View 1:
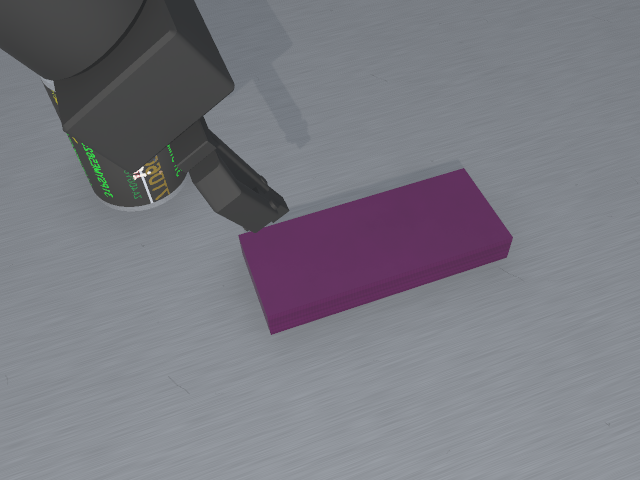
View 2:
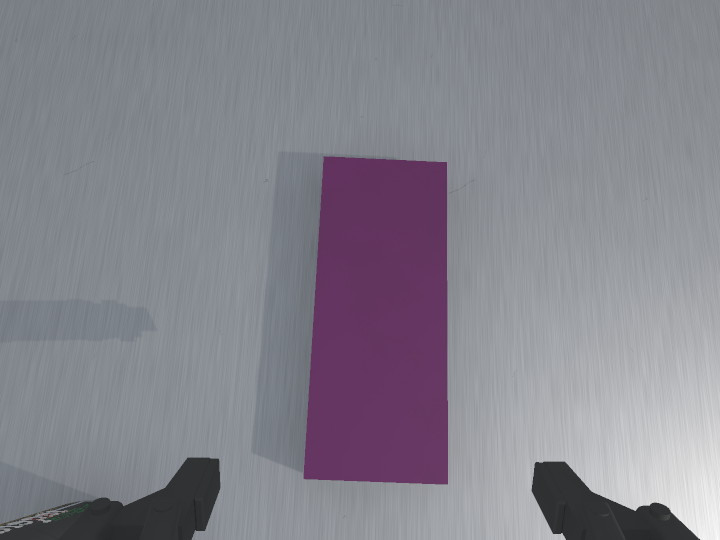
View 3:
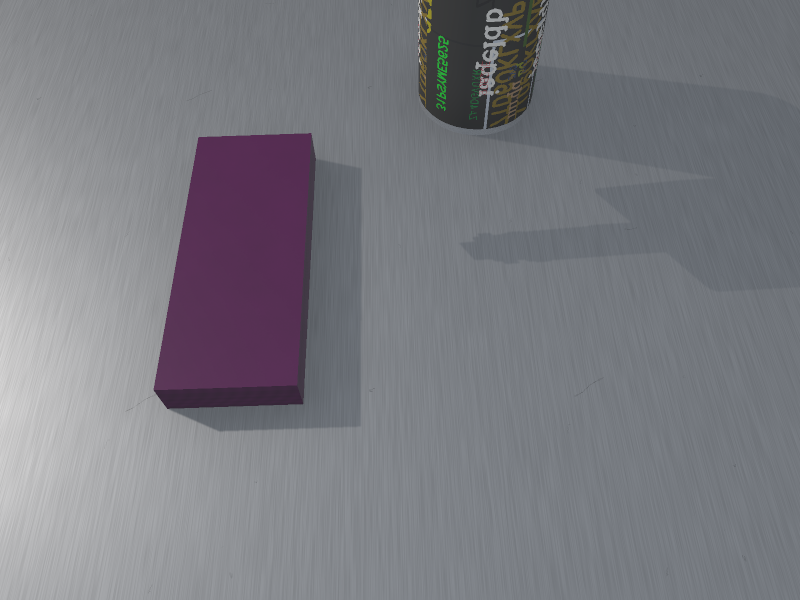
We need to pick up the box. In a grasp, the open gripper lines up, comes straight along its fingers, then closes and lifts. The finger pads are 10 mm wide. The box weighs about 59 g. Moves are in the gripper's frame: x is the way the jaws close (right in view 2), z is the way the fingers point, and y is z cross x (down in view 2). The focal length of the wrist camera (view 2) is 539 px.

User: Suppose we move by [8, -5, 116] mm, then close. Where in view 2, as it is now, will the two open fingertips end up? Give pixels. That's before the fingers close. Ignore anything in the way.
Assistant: [289, 319] and [472, 322]

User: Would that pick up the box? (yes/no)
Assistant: no

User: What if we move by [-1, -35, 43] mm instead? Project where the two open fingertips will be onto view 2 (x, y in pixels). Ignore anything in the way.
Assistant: [241, 307] and [498, 312]

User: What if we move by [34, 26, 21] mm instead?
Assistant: [338, 502] and [602, 504]

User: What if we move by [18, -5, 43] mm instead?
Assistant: [296, 387] and [543, 391]

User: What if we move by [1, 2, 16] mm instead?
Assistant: [235, 446] and [519, 449]
